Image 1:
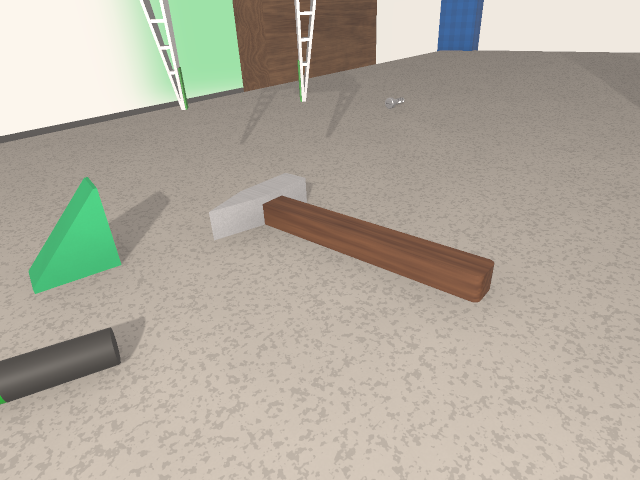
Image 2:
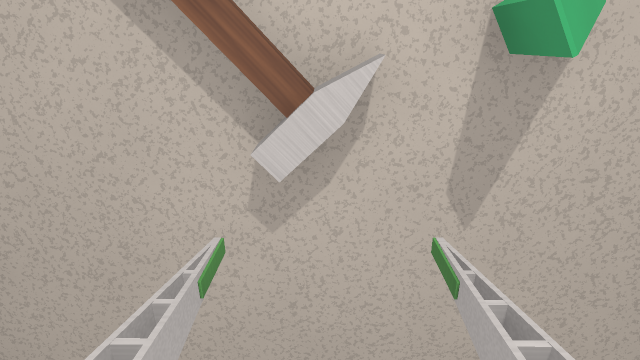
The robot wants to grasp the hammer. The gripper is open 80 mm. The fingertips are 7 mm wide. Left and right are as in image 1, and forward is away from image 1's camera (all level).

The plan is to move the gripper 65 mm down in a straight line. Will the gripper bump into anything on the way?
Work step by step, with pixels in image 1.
Path of the gripper's tip: (244, 104) to (255, 189)
Height above the table: 72 mm to 7 mm
Nothing is in the way.
Answer: No.
